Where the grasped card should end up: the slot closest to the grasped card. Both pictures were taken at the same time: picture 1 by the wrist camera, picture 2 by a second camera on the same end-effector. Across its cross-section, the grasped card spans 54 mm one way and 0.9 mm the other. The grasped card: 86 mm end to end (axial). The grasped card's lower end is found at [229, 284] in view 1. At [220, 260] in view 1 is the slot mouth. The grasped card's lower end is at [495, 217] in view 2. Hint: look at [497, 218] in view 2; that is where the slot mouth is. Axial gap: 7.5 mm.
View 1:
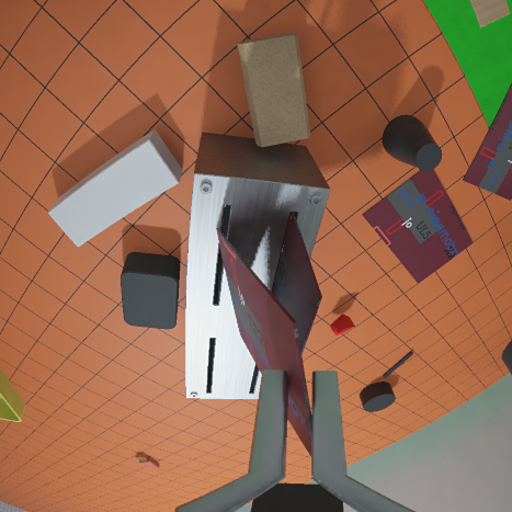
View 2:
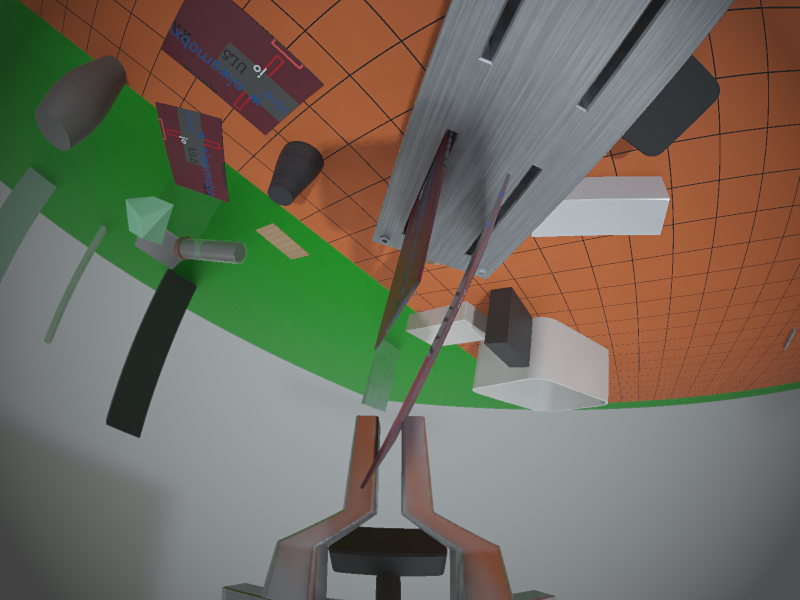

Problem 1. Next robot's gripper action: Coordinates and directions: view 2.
Swing the grasped card's rear end 16° right and 14° to the near side, pivoting on its tip. Twist it 15° clockwise, as seen from its rear end. Move the grasped card 1 mm right and 9 mm to the far side. Then slide it straight in.
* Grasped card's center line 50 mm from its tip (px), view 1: [263, 341]
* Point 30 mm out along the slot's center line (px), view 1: [221, 307]
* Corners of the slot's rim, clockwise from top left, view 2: [533, 166], [540, 170], [470, 256], [465, 254]
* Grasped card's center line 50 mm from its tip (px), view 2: [433, 356]
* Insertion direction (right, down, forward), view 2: [0.22, -0.87, 0.43]
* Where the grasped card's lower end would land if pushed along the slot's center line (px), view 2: [496, 201]
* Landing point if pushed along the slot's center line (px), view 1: [228, 274]
